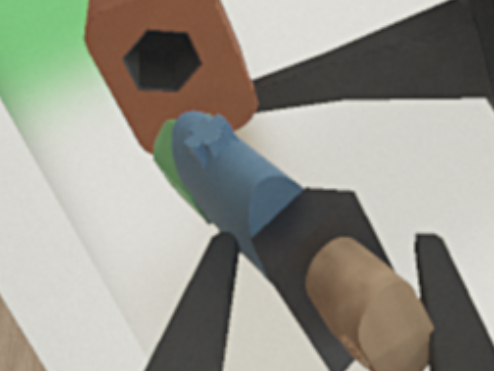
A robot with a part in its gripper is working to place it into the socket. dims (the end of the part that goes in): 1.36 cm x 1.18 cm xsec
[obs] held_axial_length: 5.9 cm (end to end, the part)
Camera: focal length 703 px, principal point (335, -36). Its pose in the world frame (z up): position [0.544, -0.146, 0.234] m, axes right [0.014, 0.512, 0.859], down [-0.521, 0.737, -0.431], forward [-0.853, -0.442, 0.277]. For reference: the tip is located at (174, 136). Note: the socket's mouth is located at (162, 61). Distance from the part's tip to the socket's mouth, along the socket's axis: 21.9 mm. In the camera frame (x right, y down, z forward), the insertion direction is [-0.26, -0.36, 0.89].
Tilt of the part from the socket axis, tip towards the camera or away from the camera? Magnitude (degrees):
7 deg away
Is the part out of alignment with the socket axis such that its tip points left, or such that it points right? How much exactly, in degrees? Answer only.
22 deg left
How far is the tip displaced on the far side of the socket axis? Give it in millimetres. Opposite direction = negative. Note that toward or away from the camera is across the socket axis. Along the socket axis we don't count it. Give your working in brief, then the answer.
Tip at (174, 136), socket at (162, 61)
Gap along the axis ≈ 21.9 mm
Pushed straight in, it lands at (168, 73)
Its miss has a component of 13.1 px away from the camera
Scale that way ≈ 4.29 px/mm
Offset = 13.1 / 4.29 = 3.1 mm
Final answer: 3.1
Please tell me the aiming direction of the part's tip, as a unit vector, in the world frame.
[-0.56, -0.80, -0.22]
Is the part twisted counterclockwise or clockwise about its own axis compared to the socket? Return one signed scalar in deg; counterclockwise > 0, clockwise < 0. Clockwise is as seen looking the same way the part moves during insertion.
5
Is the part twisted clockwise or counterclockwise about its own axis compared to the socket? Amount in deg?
5 deg counterclockwise
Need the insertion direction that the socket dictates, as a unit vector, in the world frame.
[-0.58, -0.80, 0.18]
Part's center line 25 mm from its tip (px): (246, 200)
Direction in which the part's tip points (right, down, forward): [-0.61, -0.20, 0.77]
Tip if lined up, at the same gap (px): (168, 122)
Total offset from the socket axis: 3.2 mm
